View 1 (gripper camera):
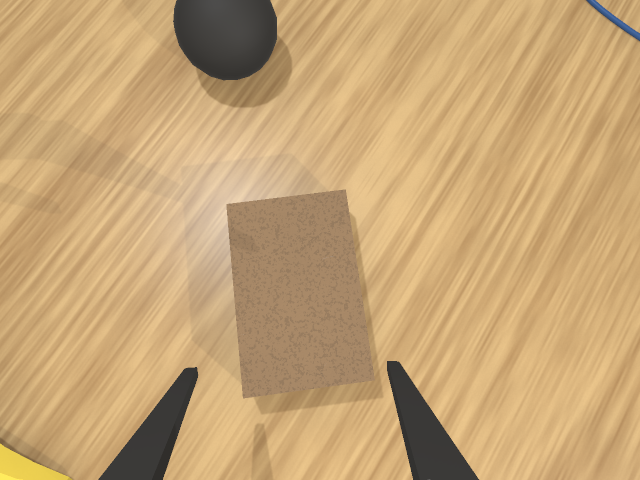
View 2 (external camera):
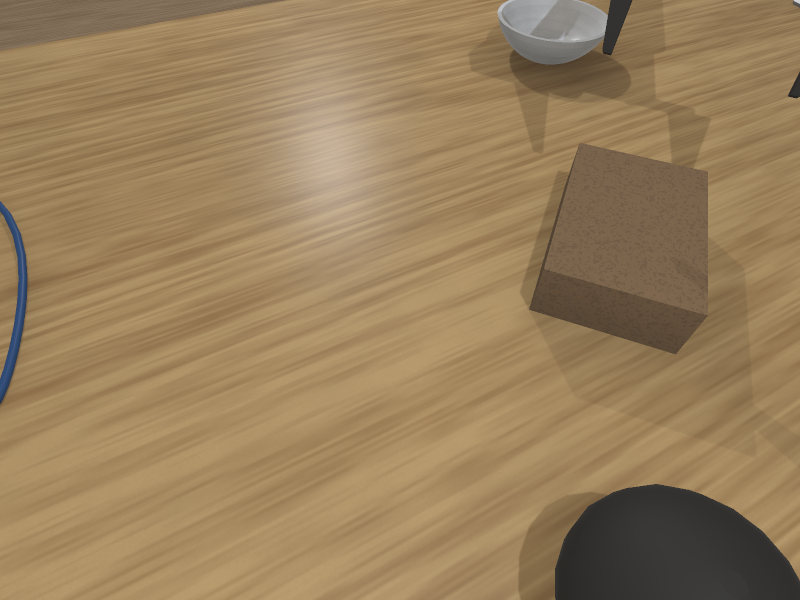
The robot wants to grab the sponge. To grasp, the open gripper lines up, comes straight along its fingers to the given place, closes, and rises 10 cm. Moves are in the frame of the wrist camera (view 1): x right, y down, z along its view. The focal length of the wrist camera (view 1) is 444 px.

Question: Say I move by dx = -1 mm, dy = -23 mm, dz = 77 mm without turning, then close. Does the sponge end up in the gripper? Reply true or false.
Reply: true

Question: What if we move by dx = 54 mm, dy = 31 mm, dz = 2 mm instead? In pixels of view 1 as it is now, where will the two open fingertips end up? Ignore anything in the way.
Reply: (341, 450) and (528, 444)

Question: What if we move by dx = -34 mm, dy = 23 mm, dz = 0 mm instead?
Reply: (105, 431) and (295, 425)

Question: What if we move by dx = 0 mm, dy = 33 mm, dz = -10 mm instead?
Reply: (190, 471) and (391, 465)

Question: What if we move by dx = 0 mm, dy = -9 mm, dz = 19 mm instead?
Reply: (210, 337) and (380, 332)
